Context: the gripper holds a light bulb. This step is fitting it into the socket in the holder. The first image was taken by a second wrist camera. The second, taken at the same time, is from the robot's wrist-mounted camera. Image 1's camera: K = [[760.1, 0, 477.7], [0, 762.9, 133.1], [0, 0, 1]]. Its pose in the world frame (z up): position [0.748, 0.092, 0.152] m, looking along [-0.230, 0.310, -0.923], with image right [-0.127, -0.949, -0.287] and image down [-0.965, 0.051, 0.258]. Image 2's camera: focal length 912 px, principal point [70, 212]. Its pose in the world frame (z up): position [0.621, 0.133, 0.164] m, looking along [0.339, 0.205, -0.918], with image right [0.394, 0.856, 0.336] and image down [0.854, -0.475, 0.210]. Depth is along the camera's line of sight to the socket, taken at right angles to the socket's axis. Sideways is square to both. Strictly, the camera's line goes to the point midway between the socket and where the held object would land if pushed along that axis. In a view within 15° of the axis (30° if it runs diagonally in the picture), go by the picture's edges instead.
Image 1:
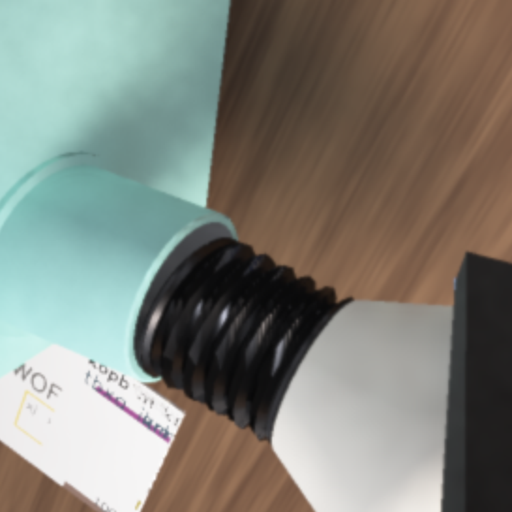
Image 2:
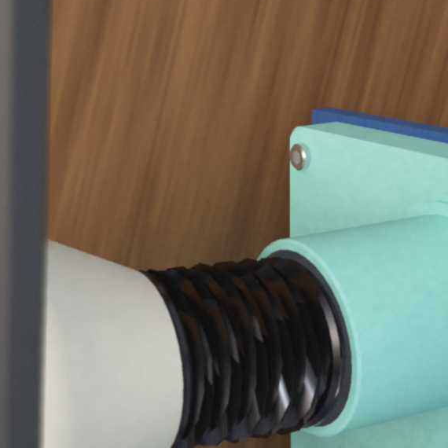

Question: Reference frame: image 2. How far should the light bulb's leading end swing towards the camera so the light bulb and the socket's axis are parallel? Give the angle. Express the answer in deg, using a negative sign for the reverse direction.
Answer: 5
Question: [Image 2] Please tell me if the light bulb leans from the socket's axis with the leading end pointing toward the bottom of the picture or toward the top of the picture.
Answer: Down
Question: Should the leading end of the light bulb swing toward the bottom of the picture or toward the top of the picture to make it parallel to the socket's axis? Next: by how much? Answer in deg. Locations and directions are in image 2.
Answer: Up, 3 deg
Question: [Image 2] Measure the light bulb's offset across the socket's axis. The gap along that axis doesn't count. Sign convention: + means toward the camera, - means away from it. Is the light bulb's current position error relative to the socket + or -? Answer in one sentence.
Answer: The error is +.
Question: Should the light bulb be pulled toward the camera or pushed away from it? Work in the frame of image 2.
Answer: pushed
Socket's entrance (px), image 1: [188, 297]
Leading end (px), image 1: [191, 302]
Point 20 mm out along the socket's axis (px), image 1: [292, 338]
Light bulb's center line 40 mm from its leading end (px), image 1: [397, 416]
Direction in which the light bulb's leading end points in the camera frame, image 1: [-0.89, -0.39, 0.22]
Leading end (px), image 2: [293, 341]
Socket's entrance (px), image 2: [296, 337]
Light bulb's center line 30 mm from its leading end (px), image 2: [109, 366]
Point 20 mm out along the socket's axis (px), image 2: [176, 362]
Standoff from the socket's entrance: 1.4 mm
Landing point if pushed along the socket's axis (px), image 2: [301, 340]
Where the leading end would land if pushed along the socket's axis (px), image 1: [184, 300]
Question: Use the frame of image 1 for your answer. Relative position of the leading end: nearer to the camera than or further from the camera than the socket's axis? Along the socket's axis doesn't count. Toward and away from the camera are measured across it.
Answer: Nearer
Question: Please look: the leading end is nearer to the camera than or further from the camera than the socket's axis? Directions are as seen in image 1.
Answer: Nearer
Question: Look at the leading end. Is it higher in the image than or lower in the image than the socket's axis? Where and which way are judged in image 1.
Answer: Lower
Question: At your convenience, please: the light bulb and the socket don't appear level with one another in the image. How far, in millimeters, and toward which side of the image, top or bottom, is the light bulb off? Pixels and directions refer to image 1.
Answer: Toward the bottom, 0.7 mm
